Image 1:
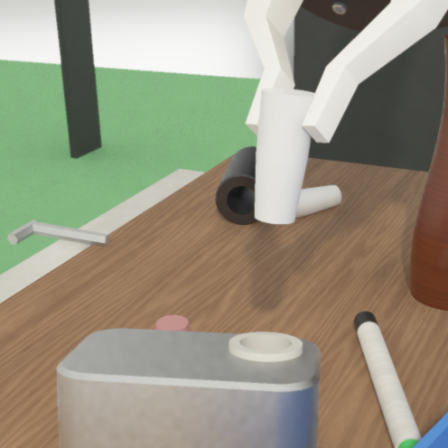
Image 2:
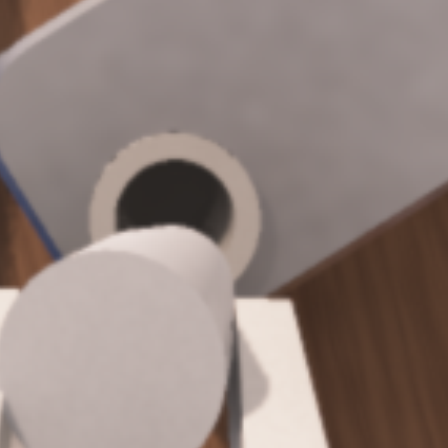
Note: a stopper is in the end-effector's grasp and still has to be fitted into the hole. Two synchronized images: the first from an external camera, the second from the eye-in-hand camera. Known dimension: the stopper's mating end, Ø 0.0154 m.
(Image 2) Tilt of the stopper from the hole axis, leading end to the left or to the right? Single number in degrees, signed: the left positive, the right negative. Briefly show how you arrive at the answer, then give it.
Leading end at (172, 287)
30 mm back along its center line: (127, 345)
If it were straight, that would be at (184, 363)
The difference has a component of 57.1 px to the left
At about 13.13 px/mm, that's 57.1 / 13.13 = 4.3 mm
Its tail end leans asin(4.3 / 30) = 8° that way, so its leading end points to the right
=> -8

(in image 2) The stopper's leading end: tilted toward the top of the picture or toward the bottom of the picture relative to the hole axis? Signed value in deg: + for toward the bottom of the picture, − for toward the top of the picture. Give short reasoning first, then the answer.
Leading end at (172, 287)
30 mm back along its center line: (127, 345)
If it were straight, that would be at (184, 363)
The difference has a component of 17.3 px toward the top of the picture
At about 13.19 px/mm, that's 17.3 / 13.19 = 1.3 mm
Its tail end leans asin(1.3 / 30) = 2° that way, so its leading end points toward the bottom of the picture
=> 2

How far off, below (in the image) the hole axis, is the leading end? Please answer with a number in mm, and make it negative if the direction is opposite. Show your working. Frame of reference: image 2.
Leading end at (172, 287), hole at (174, 219)
Gap along the axis ≈ 39.4 mm
Pushed straight in, it lands at (163, 230)
Its miss has a component of 10.7 px toward the bottom of the picture
Scale that way ≈ 7.47 px/mm
Offset = 10.7 / 7.47 = 1.4 mm
=> 1.4
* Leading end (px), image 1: (274, 218)
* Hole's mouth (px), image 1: (265, 342)
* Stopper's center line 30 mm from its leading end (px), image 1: (285, 120)
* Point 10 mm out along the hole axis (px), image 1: (266, 311)
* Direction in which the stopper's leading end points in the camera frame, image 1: [-0.08, 0.95, 0.30]
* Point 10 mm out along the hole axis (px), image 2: (177, 230)
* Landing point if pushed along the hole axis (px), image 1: (272, 342)
